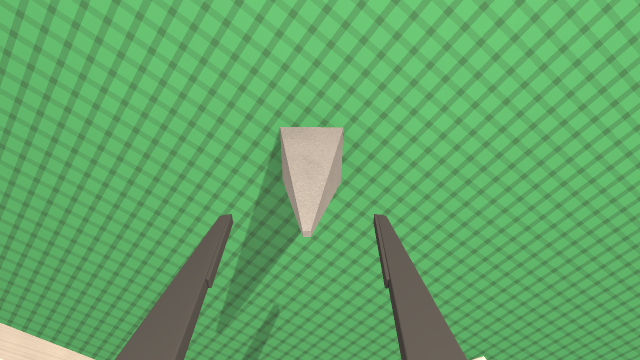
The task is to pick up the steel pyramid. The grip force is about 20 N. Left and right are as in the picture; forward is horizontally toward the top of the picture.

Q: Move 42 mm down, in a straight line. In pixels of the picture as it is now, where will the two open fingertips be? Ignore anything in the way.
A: [249, 169] and [364, 169]

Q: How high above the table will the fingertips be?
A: 14 mm

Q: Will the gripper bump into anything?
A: No
